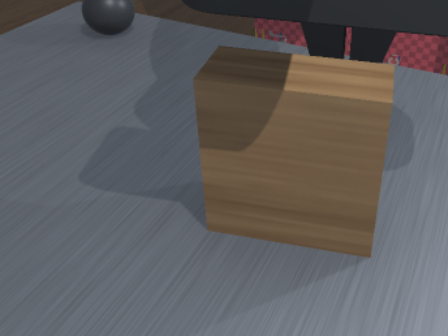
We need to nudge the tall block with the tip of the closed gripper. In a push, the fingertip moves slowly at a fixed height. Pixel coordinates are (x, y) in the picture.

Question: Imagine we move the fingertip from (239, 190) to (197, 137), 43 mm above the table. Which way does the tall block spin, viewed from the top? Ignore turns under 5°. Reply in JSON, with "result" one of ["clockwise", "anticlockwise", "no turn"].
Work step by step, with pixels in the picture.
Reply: In the picture, it goes mostly up.
The center of mass is at (295, 152). Projected to the push's height, it's at (295, 137).
The push's line passes left of the center of mass.
Pushing up, left of the center of mass, turns it clockwise.
Answer: {"result": "clockwise"}
